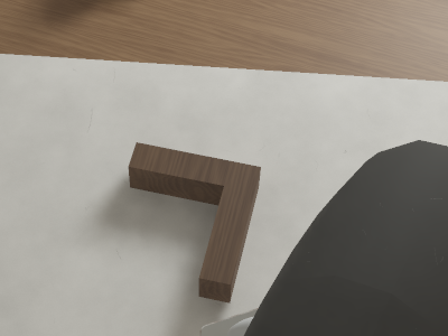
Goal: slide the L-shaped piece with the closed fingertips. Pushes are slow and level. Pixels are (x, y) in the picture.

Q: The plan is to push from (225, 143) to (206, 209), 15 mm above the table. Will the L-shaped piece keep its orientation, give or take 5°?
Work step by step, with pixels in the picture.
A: In the picture, it goes mostly down.
The center of mass is at (208, 206).
The push's line passes through the center of mass.
Pushing down, through the center of mass, slides it with almost no turn.
Answer: Yes
